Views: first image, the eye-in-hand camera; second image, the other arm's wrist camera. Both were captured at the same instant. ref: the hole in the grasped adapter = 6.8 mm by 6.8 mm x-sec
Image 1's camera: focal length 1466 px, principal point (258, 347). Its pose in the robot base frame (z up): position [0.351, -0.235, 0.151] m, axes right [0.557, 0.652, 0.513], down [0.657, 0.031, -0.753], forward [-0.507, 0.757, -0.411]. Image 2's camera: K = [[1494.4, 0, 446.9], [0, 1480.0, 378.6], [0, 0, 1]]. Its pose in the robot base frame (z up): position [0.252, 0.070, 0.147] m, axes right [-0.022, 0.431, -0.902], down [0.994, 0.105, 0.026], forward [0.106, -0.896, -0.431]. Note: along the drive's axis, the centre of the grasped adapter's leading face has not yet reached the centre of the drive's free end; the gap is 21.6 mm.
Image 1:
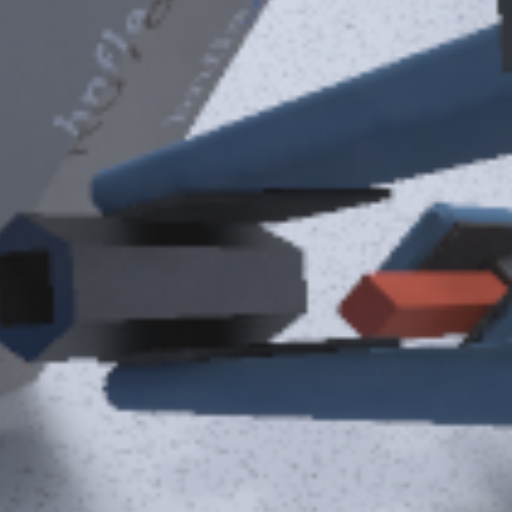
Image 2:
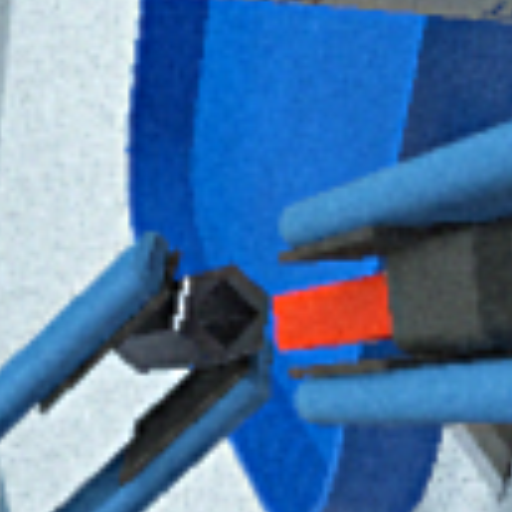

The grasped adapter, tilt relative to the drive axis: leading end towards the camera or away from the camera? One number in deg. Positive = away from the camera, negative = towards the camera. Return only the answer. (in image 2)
0.0
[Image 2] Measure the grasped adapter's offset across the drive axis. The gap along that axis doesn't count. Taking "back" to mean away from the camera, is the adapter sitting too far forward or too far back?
too far forward
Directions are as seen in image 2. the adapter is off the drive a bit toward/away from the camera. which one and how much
toward, 2 mm
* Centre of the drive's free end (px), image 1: (366, 308)
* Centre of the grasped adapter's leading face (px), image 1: (262, 284)
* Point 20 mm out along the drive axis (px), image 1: (275, 312)
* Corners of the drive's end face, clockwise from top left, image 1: (365, 272), (398, 307), (367, 344), (334, 309)
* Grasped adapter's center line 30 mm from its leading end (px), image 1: (81, 287)
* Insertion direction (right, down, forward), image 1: [0.56, -0.04, 0.82]
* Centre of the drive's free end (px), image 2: (301, 322)
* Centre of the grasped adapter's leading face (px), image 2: (225, 313)
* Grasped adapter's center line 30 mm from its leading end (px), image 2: (161, 327)
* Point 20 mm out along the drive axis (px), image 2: (245, 331)
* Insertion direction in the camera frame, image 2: [0.44, -0.03, -0.90]
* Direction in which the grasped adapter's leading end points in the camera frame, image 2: [0.44, -0.03, -0.90]
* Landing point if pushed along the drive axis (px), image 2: (284, 300)
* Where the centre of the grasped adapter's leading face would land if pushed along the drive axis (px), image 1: (362, 283)
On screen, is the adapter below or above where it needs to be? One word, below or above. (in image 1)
above
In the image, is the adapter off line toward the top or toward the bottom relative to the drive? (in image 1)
Toward the top
